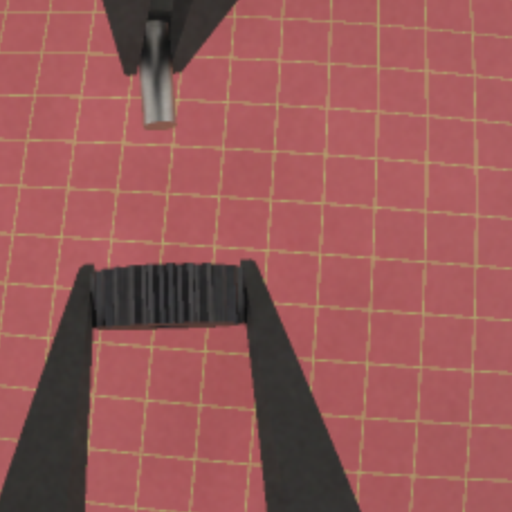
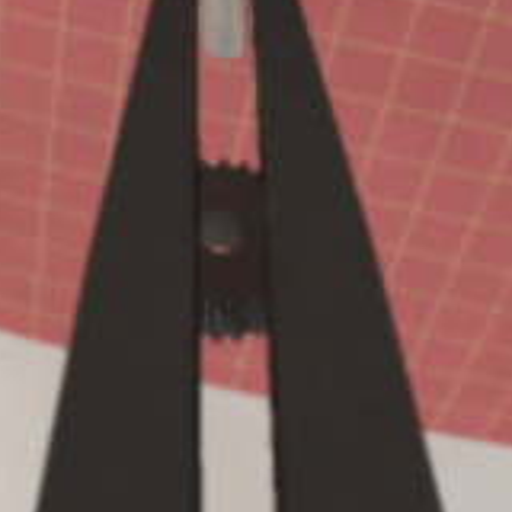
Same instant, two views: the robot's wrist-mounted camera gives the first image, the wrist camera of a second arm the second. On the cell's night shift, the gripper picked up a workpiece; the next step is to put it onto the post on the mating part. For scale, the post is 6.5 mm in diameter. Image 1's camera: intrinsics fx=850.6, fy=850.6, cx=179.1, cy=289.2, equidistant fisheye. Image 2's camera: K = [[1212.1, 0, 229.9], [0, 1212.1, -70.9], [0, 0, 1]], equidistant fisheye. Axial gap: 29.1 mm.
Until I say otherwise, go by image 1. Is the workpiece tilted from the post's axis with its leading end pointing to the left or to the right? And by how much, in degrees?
2.6° right
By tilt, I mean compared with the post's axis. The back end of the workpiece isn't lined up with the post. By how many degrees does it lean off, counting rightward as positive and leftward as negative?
-2.6°
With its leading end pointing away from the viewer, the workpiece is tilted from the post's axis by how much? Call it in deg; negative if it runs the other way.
0.2
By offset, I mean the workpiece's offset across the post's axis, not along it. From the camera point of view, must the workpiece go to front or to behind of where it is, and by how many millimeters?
To behind, 10 mm
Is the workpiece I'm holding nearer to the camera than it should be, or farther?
It's nearer than it should be.
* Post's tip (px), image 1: (160, 126)
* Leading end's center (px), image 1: (167, 271)
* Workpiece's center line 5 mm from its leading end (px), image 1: (168, 300)
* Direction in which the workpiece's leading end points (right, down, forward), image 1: [-0.03, -1.00, 0.08]
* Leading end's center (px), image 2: (221, 230)
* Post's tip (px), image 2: (225, 40)
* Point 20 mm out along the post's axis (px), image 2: (228, 139)
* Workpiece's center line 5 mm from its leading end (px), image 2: (220, 250)
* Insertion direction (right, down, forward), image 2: [-0.02, -0.77, -0.64]
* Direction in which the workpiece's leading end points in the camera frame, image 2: [0.03, -0.77, -0.64]
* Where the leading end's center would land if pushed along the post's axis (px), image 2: (216, 95)
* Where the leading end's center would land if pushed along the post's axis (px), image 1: (155, 111)
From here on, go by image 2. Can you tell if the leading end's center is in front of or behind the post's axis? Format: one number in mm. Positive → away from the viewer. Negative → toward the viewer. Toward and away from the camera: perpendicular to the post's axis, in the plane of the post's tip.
-10
